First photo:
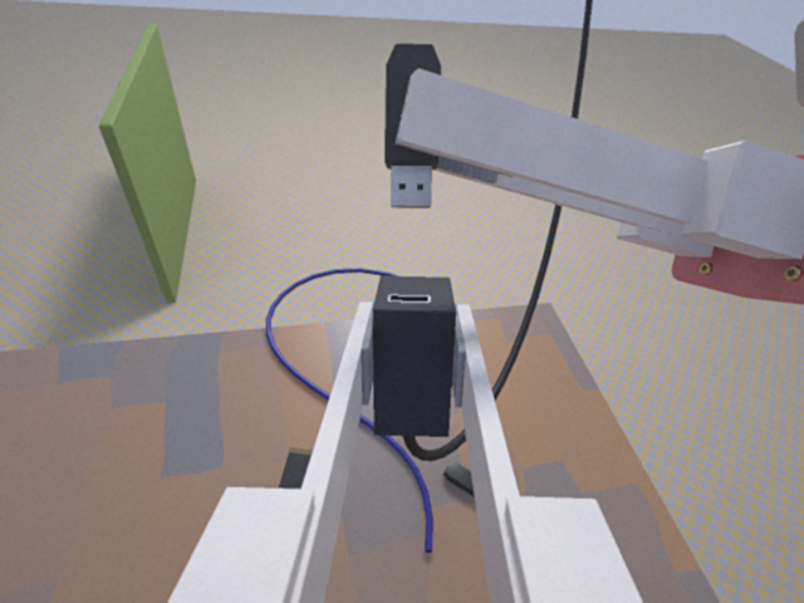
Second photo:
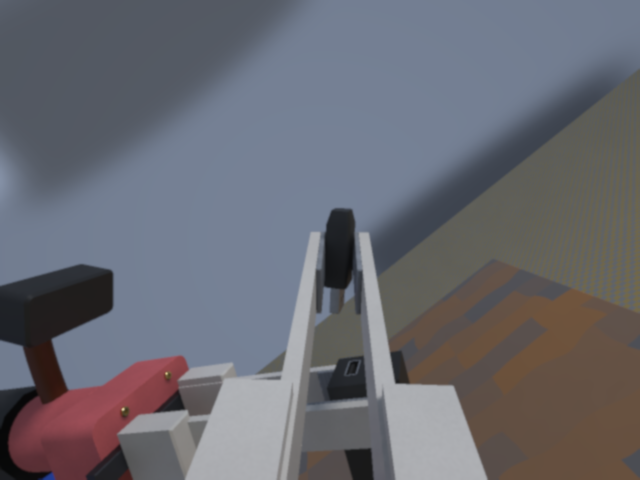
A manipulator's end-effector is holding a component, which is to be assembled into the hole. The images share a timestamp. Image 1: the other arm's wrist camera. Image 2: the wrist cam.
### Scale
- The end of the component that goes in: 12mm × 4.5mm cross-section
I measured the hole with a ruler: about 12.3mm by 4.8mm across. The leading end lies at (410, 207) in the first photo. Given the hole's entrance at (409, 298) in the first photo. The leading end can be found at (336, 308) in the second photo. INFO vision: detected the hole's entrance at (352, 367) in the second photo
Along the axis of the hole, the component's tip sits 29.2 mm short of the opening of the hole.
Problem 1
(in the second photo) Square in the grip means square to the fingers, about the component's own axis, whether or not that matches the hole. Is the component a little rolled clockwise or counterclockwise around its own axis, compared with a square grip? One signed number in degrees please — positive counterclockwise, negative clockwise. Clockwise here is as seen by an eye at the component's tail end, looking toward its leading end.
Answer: -11

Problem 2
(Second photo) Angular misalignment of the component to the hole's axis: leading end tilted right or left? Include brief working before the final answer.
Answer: Leading end at (336, 308)
30 mm back along its center line: (340, 244)
If it were straight, that would be at (319, 245)
The difference has a component of 19.9 px right
At about 2.26 px/mm, that's 19.9 / 2.26 = 8.8 mm
Its tail end leans asin(8.8 / 30) = 17° that way, so its leading end points left
Answer: Left

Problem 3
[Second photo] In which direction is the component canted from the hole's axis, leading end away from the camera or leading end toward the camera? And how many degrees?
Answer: 5° away

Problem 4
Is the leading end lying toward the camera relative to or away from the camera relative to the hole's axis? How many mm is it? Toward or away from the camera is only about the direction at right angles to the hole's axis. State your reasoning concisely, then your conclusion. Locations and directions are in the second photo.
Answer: The second photo: leading end at (336, 308), hole at (352, 367)
The first photo: leading end at (410, 207), hole at (409, 298)
Let g be the gap along the axis, d the offset away from the second photo's camera, and s the offset to the right in the second photo
s ≈ 0.0 mm
In the second photo it looks 26.2 mm out along the axis: 0.9 g + 0.44 d = 26.2
In the first photo it looks 0.0 mm across the axis (right is positive): -0.96 d - 0.28 s = 0.0
Solving: g = 29.1 mm, d = 0.0 mm
Answer: 0.0 mm

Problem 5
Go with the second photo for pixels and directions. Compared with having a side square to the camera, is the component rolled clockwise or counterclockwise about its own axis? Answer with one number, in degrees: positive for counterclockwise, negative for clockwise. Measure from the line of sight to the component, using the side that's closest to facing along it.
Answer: -11
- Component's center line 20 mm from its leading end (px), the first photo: (412, 138)
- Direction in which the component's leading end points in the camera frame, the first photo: [-0.02, 1.00, 0.07]
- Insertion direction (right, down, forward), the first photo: [-0.02, 0.93, 0.38]
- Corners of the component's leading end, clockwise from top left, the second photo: (334, 303), (344, 304), (339, 314), (329, 313)
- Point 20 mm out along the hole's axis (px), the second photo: (341, 327)
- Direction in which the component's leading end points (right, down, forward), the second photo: [-0.04, 0.98, 0.20]
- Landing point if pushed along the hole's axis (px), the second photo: (352, 367)
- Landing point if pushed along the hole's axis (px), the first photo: (409, 298)

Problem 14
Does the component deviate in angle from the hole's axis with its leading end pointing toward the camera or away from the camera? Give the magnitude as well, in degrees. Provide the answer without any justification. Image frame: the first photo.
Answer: 18° toward

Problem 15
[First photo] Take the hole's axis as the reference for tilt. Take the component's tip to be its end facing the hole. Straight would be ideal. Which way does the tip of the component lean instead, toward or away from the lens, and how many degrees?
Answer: Toward the lens, 18°
